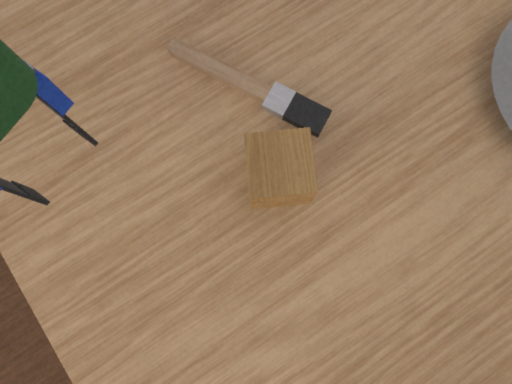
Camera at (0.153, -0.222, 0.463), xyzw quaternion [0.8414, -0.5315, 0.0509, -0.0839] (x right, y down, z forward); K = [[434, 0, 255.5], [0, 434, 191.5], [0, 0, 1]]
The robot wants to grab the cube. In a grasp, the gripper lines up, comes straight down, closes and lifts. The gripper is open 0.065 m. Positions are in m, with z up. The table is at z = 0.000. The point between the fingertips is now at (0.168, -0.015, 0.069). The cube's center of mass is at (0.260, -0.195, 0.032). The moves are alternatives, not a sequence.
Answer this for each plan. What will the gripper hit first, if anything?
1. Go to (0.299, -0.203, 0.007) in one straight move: The cube
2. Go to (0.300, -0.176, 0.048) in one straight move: The cube
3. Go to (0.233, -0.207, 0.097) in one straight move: Nothing
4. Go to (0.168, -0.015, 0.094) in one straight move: Nothing
